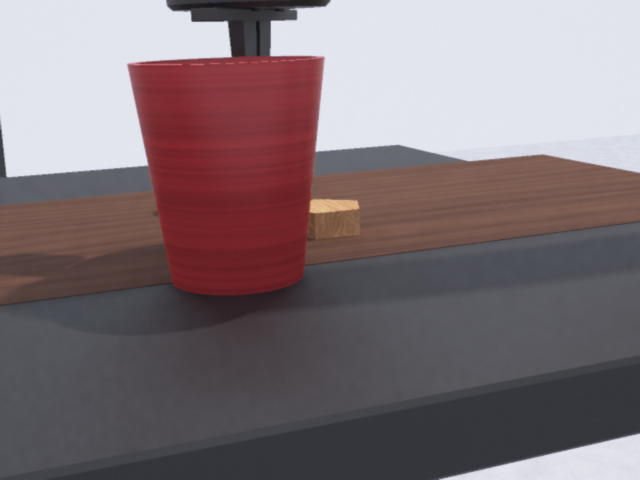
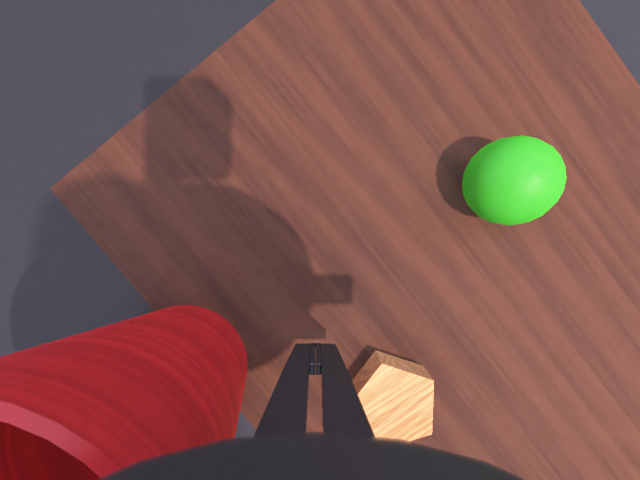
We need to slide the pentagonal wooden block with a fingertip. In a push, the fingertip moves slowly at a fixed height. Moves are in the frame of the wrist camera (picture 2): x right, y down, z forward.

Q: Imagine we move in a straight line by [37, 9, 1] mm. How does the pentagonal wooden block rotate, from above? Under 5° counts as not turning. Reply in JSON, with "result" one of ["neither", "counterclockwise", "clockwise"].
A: {"result": "clockwise"}

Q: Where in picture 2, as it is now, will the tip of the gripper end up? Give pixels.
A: [393, 365]

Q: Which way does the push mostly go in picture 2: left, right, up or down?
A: right

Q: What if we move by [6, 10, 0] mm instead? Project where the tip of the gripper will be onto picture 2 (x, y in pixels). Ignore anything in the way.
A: [328, 369]

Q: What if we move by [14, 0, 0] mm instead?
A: [345, 347]
